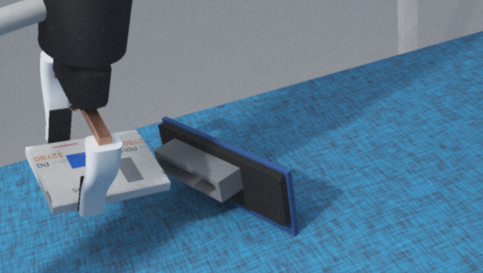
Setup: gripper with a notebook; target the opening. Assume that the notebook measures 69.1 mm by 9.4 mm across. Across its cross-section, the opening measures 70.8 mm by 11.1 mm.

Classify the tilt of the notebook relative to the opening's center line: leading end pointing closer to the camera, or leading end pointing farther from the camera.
Closer
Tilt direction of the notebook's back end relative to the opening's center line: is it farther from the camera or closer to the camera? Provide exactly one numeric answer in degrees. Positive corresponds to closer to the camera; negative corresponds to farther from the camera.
-3
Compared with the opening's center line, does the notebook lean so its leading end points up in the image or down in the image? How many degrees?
Down, 18 deg
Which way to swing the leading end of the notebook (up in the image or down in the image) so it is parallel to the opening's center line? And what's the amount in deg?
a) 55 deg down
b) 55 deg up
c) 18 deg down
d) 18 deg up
d
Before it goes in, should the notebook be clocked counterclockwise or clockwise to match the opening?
counterclockwise
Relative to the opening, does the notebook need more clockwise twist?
No.
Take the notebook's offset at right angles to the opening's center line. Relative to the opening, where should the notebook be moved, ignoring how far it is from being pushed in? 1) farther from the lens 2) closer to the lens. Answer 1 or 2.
2
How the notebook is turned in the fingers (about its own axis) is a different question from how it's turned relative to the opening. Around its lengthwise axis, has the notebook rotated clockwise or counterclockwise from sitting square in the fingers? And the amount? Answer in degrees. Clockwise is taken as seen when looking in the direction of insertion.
Counterclockwise, 4 deg
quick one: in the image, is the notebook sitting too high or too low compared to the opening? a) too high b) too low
a
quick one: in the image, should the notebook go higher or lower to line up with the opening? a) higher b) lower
b
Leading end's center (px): (152, 158)
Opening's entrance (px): (186, 175)
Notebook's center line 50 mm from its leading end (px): (88, 170)
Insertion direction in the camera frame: [0.66, -0.45, 0.60]
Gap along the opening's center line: 11.9 mm
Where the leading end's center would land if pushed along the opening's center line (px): (164, 151)
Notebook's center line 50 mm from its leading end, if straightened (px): (97, 189)
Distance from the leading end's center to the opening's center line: 27.7 mm
